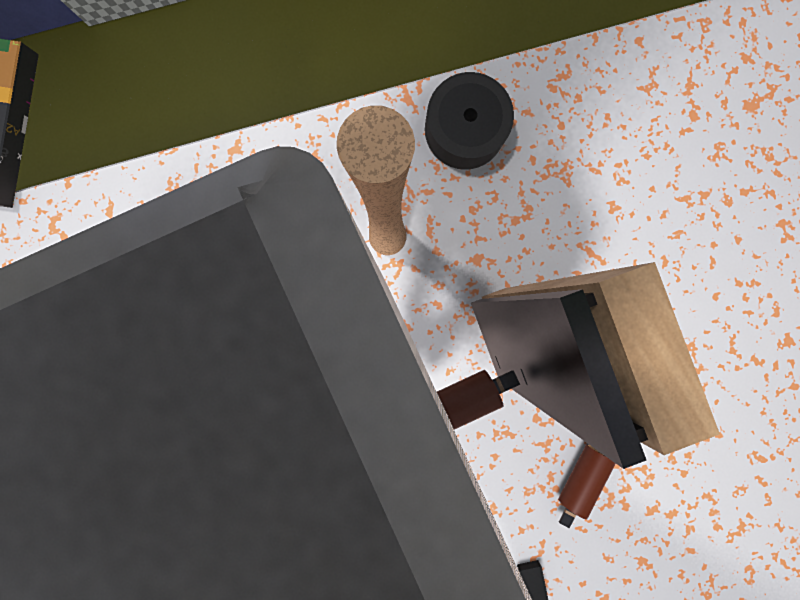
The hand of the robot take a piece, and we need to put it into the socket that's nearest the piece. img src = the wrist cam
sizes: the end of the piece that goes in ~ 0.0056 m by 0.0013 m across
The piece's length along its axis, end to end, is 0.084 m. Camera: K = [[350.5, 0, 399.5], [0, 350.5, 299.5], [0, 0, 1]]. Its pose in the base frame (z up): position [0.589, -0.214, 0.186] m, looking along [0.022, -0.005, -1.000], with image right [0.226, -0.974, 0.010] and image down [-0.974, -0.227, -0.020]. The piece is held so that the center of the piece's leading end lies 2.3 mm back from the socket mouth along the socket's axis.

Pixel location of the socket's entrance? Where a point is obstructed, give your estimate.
(524, 376)
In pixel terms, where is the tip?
(516, 377)
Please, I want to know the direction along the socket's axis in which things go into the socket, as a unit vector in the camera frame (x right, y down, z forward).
[0.94, -0.34, 0.02]
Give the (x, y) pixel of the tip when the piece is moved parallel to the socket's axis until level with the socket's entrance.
(522, 375)
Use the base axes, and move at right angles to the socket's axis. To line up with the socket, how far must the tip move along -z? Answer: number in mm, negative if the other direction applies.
-1.2
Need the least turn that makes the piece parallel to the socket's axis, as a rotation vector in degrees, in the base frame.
[0, 0, -5]
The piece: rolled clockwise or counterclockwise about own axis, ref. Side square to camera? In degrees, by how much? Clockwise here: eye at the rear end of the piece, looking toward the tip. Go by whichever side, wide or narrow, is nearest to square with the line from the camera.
Hard to tell from this view: somewhere between 38 degrees clockwise and 9 degrees clockwise. A closer look or another angle would help.
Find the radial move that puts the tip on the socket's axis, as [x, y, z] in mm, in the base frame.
[-0.3, -0.2, 1.2]
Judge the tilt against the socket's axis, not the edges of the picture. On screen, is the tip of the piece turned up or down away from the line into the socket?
up
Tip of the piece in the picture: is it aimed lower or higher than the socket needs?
higher
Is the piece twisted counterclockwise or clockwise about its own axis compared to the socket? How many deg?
Unclear from this view: somewhere between 21 degrees clockwise and 9 degrees counterclockwise. A closer look or another angle would help.
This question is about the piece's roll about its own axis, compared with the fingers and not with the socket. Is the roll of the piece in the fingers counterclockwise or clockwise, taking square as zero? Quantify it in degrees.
Unclear from this view: probably between 18 degrees clockwise and 11 degrees counterclockwise. A closer look or another angle would help.
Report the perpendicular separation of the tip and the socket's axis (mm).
1.3
